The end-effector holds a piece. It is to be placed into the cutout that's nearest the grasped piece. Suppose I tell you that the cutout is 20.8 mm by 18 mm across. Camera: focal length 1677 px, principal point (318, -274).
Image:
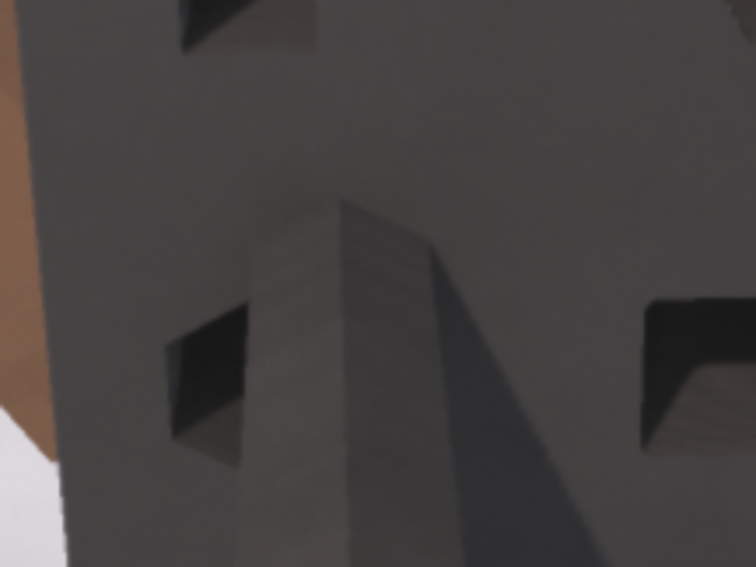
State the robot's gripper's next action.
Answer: Shift the piece 6.7 mm left and 11.9 mm farther from the camera. Then slide it straight in.
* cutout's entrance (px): (266, 390)
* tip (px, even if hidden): (341, 281)
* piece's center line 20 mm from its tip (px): (345, 437)
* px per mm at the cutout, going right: 10.9
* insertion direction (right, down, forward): [0.00, -0.29, 0.96]
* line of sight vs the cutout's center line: 39 degrees
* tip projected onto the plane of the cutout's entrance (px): (341, 280)
